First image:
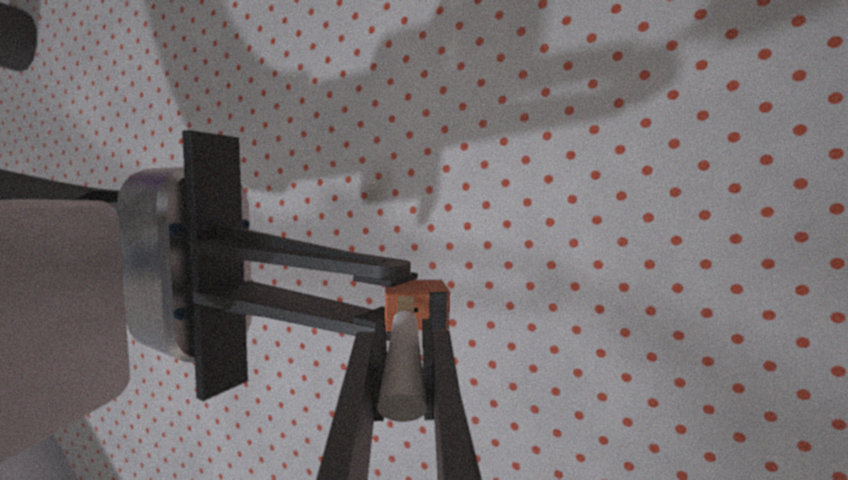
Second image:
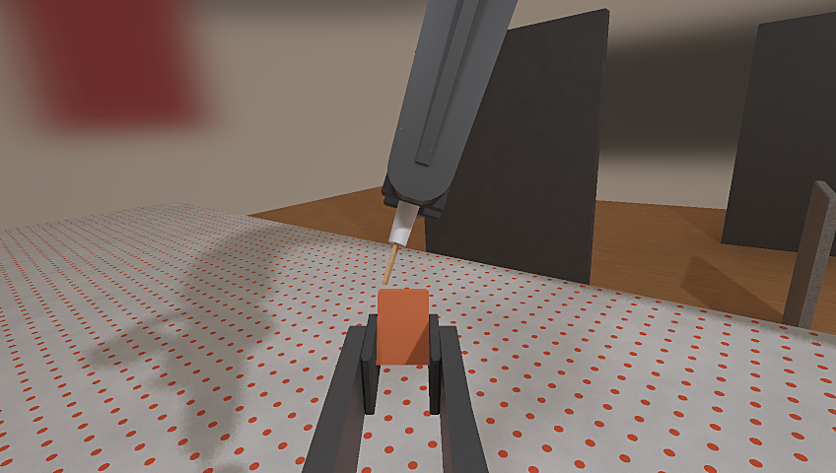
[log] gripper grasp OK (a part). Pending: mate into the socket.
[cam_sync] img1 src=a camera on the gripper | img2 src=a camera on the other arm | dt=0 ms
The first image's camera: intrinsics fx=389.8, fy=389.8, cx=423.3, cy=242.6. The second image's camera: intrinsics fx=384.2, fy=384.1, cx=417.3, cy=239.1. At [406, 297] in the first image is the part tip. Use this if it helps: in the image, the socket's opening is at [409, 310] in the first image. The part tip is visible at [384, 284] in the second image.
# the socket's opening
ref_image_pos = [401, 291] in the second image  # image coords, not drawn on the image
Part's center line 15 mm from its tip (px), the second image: [403, 223]

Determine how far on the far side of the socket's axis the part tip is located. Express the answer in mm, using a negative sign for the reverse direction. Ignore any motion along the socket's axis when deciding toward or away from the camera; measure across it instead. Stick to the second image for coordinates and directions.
-0.8

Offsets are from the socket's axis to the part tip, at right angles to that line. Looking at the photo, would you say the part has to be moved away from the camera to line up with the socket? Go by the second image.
Yes

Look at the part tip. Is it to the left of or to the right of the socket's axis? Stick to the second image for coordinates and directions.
Left

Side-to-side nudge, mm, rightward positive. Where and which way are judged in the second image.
4.1 mm
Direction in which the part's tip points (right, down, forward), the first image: [-0.02, -0.40, 0.92]
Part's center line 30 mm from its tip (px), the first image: [403, 376]

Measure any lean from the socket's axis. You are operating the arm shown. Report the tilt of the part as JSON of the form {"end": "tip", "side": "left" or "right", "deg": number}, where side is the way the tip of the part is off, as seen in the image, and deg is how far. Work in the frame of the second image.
{"end": "tip", "side": "left", "deg": 16}
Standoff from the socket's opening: 1.4 mm

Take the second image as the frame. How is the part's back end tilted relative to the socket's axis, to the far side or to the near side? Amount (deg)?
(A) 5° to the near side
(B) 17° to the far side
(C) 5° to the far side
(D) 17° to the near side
A

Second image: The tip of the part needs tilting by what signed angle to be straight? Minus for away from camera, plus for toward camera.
+5°
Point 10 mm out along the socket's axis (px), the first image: [412, 321]
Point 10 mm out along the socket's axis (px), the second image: [402, 249]
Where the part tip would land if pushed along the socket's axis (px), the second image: [384, 290]

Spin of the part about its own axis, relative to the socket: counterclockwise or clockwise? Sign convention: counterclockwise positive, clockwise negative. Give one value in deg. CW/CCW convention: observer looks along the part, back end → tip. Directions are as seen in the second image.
-4
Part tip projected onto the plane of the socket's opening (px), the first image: [405, 295]

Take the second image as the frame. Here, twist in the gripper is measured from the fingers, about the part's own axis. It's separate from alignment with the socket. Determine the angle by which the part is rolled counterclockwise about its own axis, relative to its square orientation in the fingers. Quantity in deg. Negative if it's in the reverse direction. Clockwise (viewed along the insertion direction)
-6

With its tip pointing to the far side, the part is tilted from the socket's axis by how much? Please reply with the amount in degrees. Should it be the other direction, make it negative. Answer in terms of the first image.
-15

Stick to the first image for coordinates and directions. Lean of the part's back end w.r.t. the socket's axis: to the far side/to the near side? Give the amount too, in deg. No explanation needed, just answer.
Far side, 15°
